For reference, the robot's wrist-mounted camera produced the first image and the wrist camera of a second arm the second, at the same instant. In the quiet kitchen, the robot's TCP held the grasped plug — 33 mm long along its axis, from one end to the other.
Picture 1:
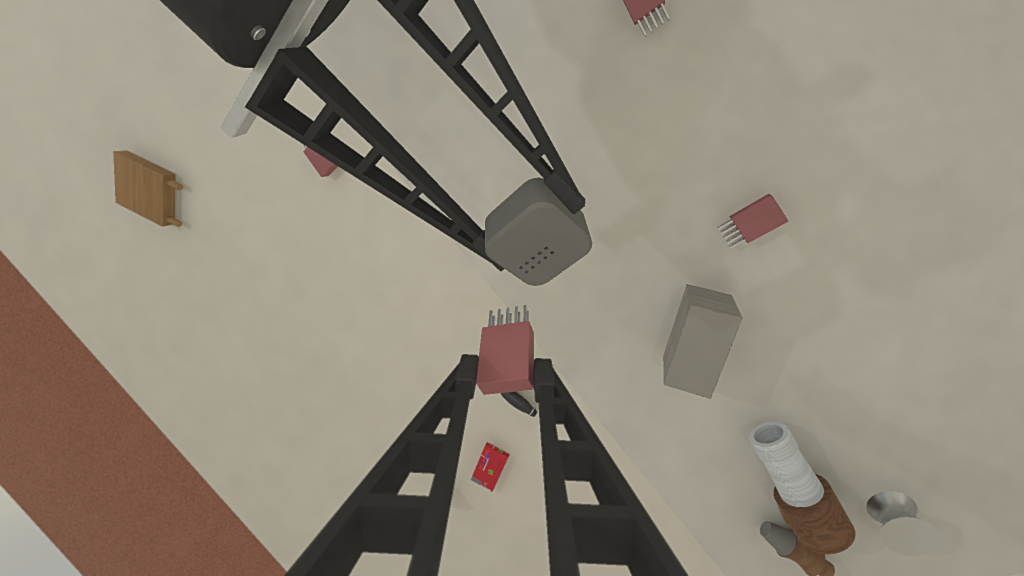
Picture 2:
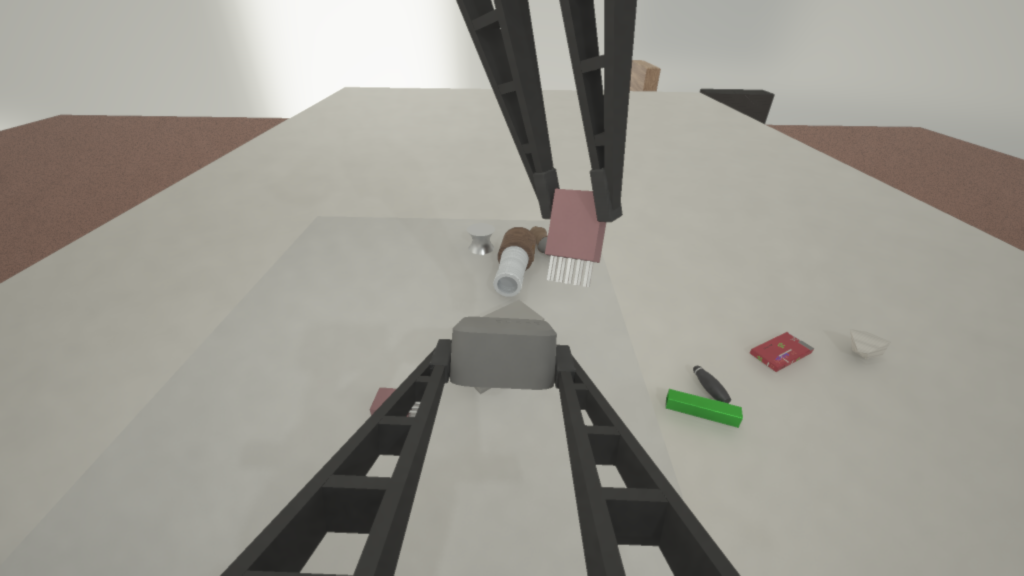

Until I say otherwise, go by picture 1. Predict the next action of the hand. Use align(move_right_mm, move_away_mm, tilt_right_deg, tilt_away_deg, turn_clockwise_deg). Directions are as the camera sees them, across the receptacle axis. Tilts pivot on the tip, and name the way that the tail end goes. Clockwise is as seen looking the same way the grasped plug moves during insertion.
align(12.9, -11.9, 6, -3, -29)

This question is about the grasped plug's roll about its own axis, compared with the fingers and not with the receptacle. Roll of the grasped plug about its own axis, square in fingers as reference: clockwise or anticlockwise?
anticlockwise
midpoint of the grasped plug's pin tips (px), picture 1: (509, 311)
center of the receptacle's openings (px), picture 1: (536, 260)
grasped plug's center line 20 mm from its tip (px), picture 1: (506, 353)
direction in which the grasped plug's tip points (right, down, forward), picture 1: [0.03, -0.72, 0.69]
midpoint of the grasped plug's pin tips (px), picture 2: (568, 283)
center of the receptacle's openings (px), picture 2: (518, 322)
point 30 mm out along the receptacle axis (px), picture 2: (522, 239)
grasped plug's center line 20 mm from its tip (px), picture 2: (577, 229)
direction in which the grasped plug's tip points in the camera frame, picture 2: [-0.16, 0.99, 0.04]
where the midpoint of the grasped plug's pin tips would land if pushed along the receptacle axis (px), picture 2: (565, 324)
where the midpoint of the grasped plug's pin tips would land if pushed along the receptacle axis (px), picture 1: (507, 284)

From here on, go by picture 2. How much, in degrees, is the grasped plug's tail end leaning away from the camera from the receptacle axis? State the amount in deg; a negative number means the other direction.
-1
